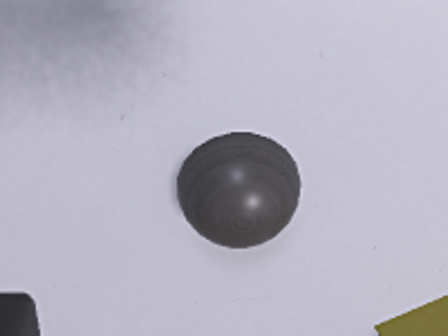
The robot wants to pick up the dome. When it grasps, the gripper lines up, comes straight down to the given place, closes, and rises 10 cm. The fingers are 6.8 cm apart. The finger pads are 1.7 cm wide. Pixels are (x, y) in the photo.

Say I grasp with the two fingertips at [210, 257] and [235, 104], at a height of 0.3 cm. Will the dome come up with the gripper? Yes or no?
Yes
